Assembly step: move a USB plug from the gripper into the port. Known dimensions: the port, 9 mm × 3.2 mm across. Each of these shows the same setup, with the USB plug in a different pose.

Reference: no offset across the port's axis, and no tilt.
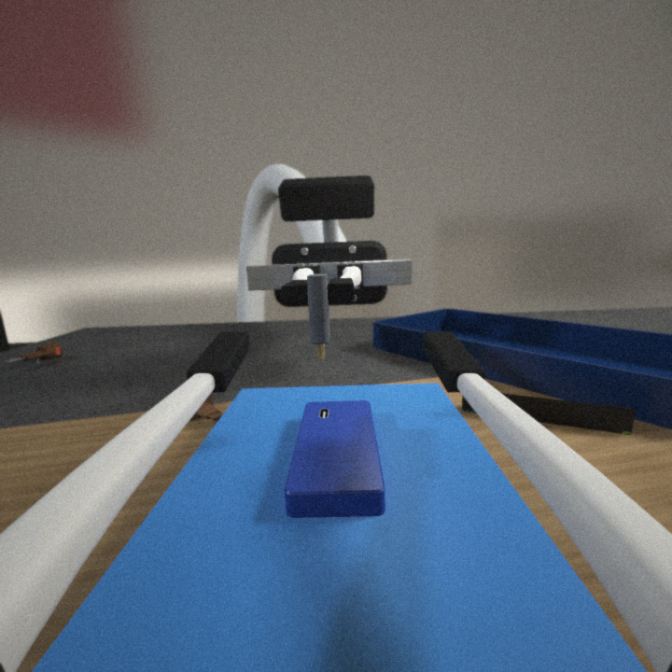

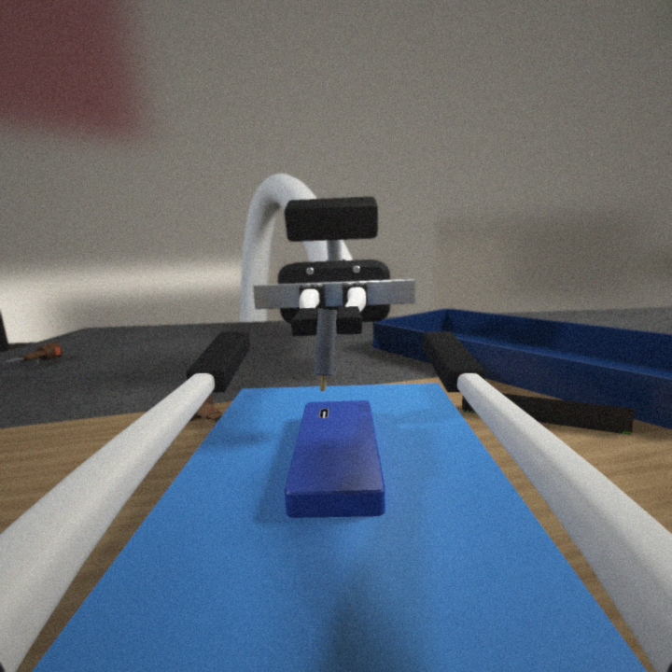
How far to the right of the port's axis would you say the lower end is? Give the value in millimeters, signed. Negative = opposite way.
0.0
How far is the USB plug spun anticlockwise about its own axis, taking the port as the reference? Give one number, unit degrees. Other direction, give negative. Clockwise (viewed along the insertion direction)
0
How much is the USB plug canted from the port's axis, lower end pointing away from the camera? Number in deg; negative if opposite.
-8
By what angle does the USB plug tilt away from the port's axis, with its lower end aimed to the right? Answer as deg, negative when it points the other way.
-6
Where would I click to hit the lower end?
(322, 389)

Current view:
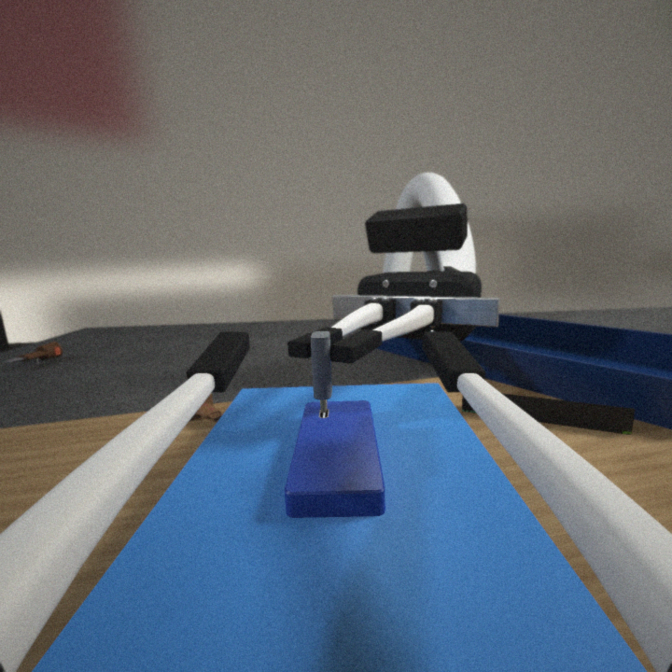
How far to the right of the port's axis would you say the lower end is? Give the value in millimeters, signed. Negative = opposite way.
+0.1
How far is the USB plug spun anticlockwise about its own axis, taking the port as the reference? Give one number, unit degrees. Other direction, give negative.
-1
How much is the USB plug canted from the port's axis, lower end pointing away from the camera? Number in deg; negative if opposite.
0
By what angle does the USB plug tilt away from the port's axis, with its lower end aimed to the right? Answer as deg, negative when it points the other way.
0
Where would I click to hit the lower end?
(324, 409)
